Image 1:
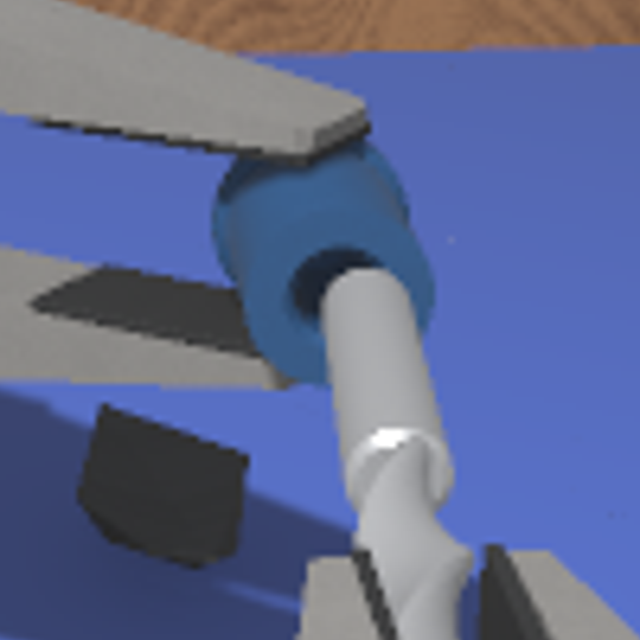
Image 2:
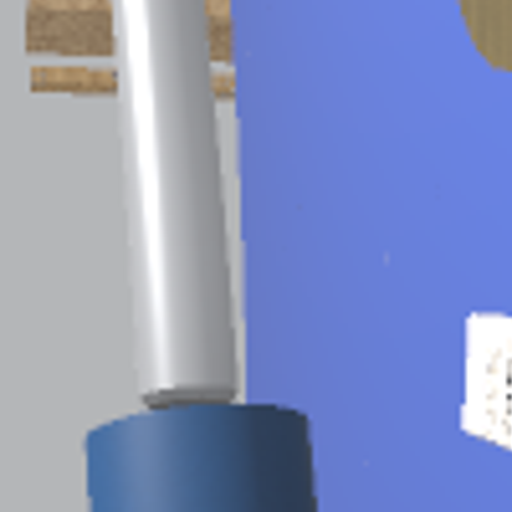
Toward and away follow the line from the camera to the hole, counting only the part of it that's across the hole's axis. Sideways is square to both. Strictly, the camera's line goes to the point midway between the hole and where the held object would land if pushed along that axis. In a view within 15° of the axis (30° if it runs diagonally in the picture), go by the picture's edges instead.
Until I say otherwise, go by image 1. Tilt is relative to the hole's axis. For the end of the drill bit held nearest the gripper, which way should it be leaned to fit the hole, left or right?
right
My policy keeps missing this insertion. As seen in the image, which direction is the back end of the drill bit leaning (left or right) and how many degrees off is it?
Left, 4 degrees
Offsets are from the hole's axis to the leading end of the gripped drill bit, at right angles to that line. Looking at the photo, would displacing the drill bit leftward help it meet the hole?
Yes
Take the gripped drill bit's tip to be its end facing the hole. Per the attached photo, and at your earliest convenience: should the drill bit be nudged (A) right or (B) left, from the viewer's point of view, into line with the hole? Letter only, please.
B
